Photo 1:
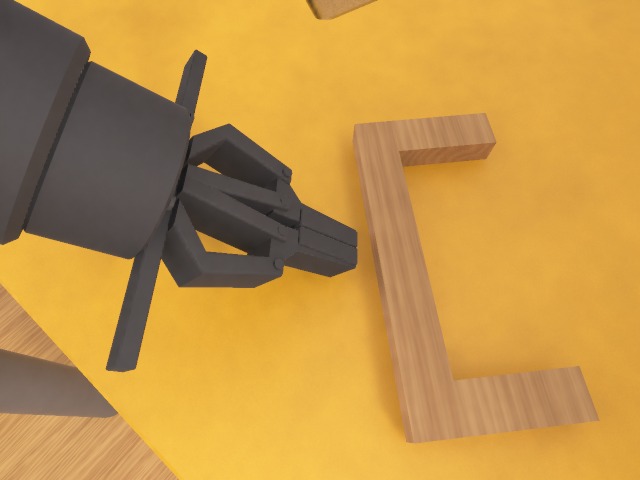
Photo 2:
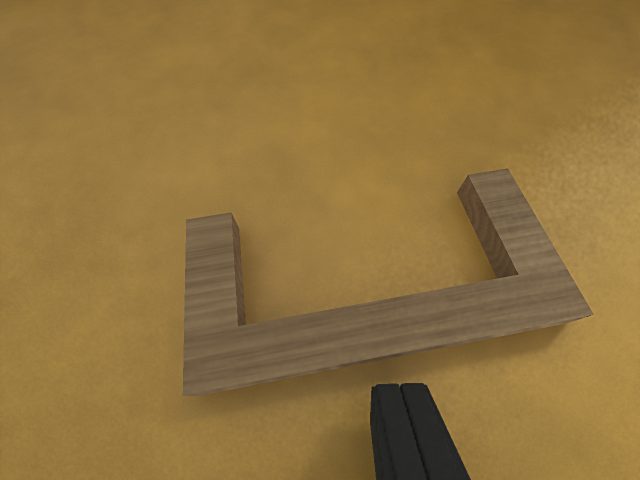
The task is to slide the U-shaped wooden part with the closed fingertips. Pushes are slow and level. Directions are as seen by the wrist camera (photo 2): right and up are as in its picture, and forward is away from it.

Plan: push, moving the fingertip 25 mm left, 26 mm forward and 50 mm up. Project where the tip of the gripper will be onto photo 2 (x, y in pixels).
(329, 266)

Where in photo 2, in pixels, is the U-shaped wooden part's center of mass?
(377, 294)

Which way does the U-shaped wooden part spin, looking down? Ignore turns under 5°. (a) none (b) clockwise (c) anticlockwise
b

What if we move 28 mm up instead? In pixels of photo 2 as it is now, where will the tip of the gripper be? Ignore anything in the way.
(397, 329)
